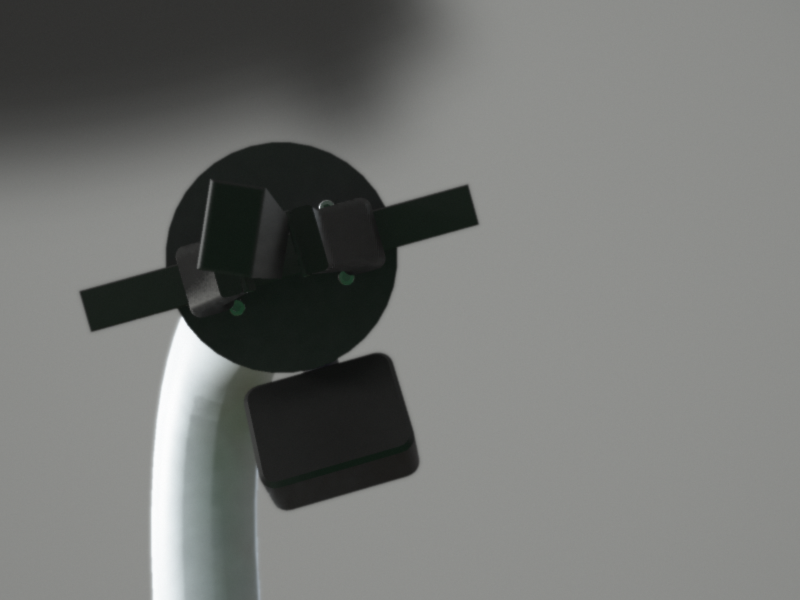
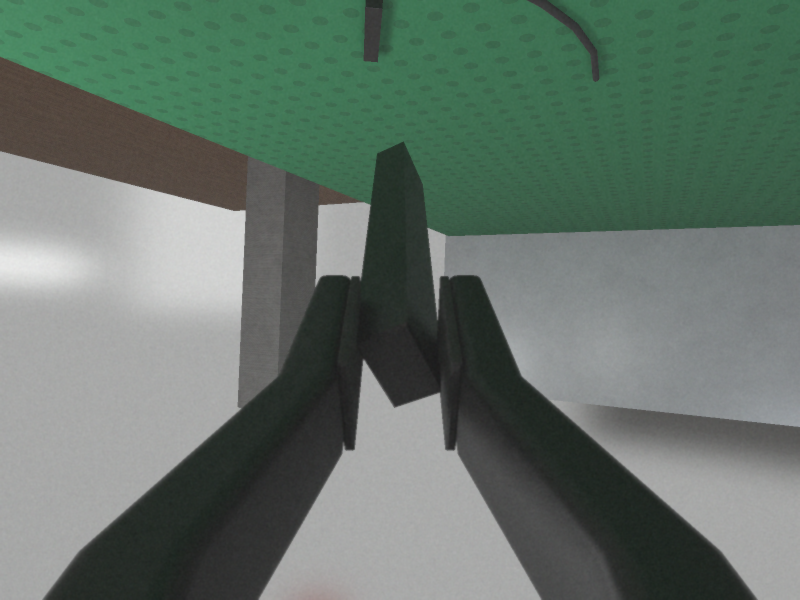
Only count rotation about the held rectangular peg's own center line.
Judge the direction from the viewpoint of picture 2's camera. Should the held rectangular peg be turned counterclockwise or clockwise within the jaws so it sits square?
clockwise
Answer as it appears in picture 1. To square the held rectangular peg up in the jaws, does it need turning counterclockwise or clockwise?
counterclockwise
